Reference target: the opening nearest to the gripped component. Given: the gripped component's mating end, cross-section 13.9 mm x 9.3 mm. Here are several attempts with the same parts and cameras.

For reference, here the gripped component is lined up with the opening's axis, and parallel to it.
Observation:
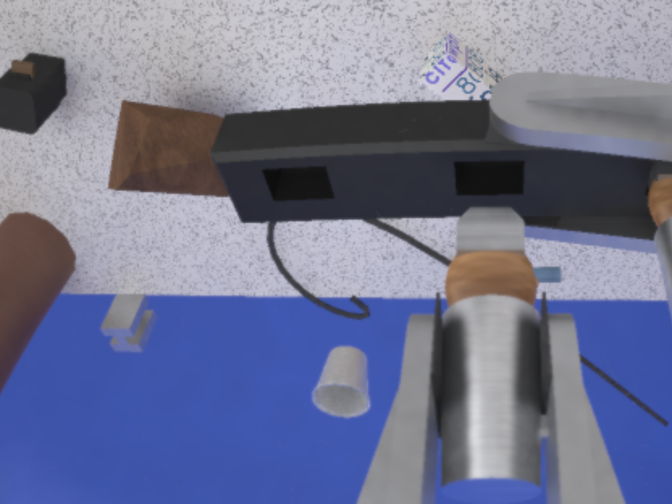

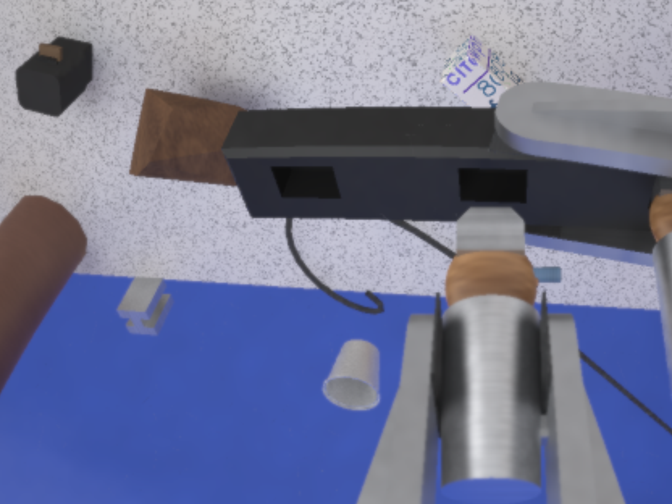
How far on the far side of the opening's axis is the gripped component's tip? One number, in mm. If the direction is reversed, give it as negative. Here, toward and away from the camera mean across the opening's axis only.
-2.4
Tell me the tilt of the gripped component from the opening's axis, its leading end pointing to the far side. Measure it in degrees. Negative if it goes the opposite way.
0
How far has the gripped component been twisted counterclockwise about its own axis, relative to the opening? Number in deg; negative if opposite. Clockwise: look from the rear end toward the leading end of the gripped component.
0
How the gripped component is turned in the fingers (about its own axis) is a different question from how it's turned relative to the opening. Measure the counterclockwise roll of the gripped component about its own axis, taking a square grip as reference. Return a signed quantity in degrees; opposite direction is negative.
0
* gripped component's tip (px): (490, 216)
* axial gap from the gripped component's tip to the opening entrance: 11.5 mm

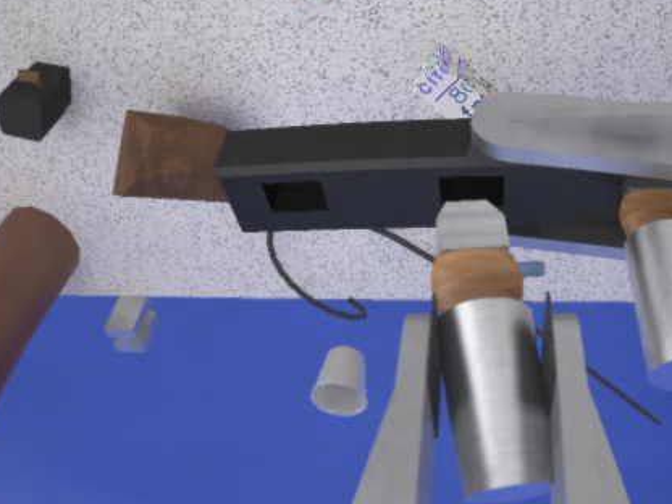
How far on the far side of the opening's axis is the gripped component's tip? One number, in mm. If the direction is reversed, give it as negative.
-13.0
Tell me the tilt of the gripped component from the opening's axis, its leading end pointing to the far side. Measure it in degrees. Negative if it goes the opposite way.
-5
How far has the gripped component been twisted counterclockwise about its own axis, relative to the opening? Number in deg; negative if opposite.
-8
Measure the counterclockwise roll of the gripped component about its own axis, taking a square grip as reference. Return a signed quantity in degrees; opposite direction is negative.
-8
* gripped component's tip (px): (464, 209)
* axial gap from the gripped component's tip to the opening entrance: 17.4 mm

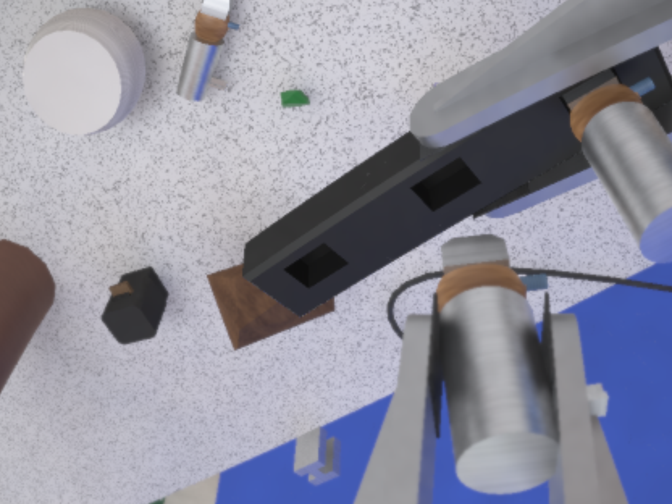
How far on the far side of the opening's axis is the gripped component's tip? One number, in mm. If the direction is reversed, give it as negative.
-4.7
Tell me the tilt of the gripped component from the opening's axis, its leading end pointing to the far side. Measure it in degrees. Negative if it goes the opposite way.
11
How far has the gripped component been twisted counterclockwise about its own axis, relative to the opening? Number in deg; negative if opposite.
-29
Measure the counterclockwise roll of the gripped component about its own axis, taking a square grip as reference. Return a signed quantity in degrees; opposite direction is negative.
2
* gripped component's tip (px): (471, 246)
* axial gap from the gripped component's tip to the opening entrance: 28.9 mm

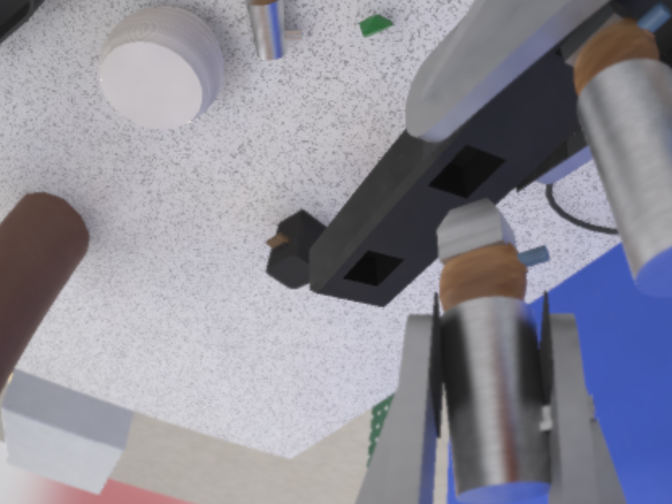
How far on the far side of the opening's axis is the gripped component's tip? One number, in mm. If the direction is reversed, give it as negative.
-0.7
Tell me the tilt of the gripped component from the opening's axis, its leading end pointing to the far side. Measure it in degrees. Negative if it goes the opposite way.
2
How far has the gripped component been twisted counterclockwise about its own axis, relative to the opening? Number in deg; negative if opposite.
-31
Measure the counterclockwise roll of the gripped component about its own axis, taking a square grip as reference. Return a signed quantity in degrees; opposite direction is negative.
22
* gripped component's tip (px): (473, 211)
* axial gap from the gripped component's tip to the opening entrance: 11.4 mm
